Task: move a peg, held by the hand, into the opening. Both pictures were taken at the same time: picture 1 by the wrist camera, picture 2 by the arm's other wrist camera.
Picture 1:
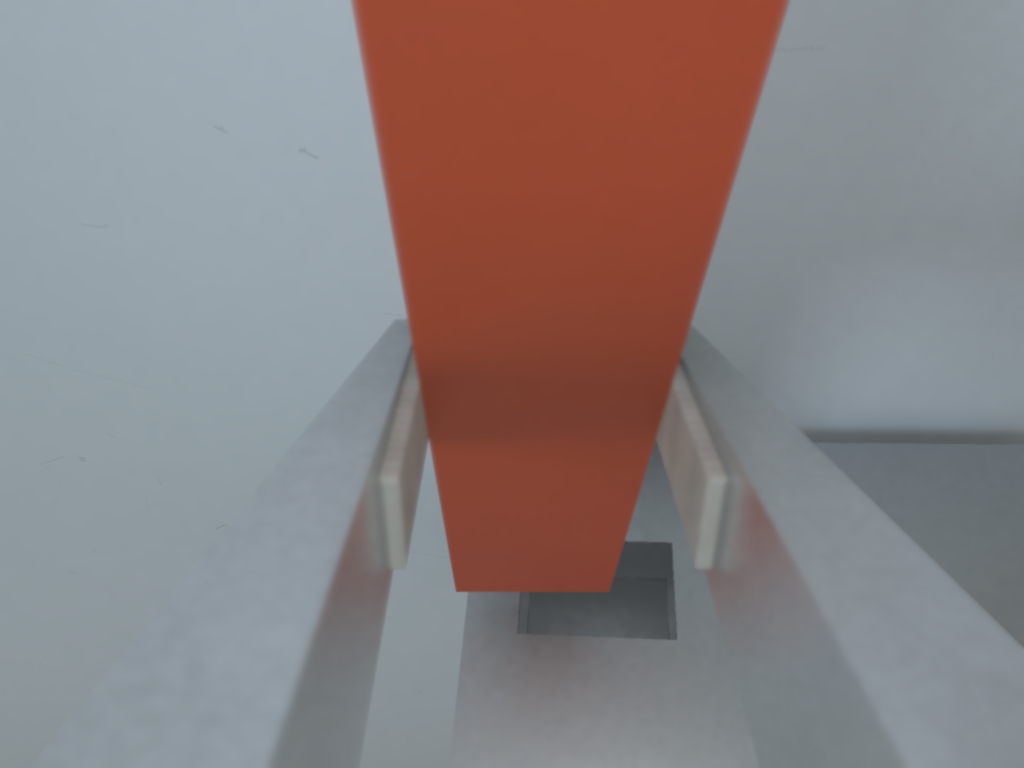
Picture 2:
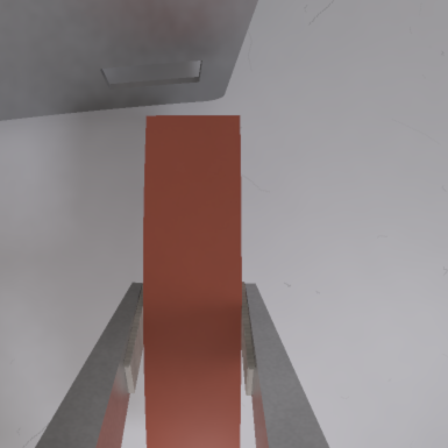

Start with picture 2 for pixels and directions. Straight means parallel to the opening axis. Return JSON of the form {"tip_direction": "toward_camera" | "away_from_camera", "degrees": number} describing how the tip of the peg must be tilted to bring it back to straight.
{"tip_direction": "toward_camera", "degrees": 2}
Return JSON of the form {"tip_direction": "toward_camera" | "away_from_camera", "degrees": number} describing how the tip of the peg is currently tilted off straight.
{"tip_direction": "away_from_camera", "degrees": 2}
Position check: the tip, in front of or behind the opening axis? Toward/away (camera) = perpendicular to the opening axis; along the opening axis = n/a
Behind
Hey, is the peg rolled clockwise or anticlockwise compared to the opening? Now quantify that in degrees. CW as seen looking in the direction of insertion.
Anticlockwise, 4°
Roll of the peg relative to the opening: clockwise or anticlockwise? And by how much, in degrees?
Anticlockwise, 4°
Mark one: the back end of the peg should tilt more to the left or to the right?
right
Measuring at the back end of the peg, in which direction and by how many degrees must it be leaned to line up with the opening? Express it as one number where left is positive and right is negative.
-6°
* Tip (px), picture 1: [531, 547]
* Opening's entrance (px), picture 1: [596, 586]
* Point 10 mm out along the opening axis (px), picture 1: [596, 561]
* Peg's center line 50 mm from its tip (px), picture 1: [542, 353]
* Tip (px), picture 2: [194, 123]
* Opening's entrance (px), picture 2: [152, 75]
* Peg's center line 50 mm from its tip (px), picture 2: [193, 323]
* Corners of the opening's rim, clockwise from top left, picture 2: [99, 69], [202, 60], [199, 82], [109, 89]
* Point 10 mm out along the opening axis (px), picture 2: [155, 112]
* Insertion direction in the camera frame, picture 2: [-0.10, -0.99, 0.14]
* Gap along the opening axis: 13.4 mm
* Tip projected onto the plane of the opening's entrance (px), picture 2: [189, 73]
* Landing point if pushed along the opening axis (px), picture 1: [538, 581]
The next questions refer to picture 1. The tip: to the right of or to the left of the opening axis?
Left
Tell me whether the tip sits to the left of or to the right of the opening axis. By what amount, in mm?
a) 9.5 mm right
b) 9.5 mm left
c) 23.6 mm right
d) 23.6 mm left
b
